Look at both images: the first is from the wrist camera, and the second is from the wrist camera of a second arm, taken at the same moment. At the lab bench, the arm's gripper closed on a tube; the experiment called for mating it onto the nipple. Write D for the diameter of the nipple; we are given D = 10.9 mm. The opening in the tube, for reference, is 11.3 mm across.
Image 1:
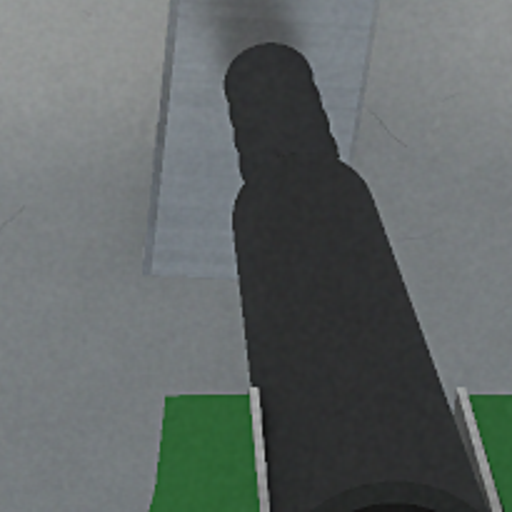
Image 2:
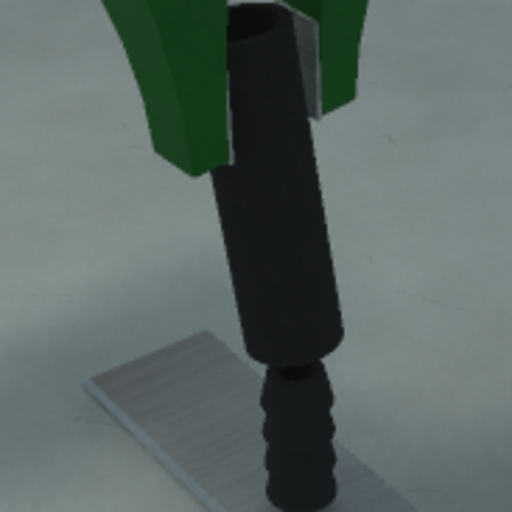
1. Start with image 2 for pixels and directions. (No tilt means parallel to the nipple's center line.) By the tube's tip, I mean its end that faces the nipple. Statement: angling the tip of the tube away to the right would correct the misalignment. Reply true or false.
false
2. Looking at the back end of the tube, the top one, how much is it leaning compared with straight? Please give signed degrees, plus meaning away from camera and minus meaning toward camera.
+4°
